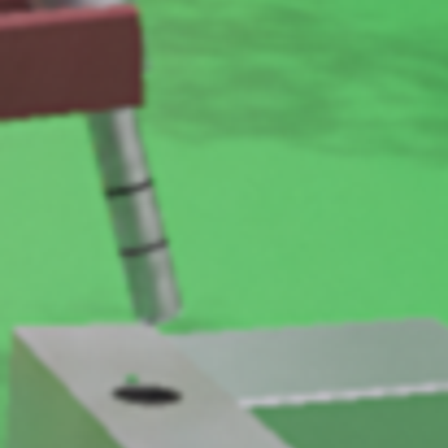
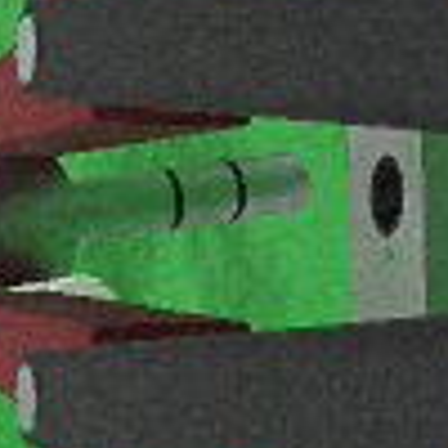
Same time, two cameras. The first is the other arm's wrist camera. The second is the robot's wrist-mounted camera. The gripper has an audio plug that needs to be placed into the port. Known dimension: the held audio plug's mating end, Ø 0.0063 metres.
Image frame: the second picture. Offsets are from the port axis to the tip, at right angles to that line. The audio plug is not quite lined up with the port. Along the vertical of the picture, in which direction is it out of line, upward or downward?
Upward
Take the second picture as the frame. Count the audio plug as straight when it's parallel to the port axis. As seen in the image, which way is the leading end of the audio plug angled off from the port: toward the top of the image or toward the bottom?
top
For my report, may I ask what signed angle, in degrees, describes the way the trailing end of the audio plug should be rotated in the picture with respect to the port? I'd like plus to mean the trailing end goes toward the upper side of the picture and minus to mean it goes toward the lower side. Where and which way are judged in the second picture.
+7.0°
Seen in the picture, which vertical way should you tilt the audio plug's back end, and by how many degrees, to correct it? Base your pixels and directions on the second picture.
Up, 7.0°
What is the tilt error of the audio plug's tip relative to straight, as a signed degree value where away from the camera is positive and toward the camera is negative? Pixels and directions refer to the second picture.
+15.8°
